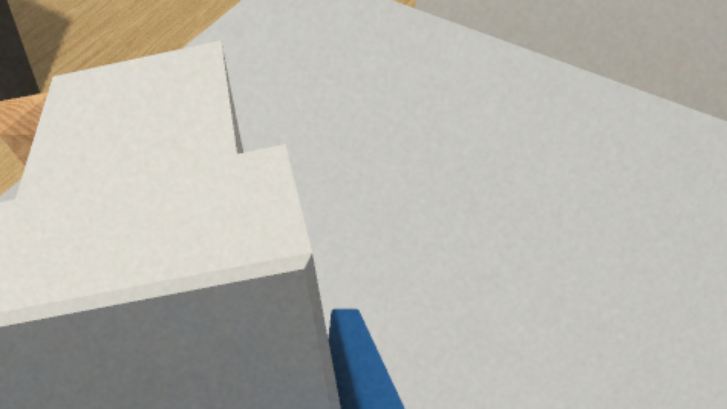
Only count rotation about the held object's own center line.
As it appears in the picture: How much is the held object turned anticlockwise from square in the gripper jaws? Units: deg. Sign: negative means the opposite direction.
12.3
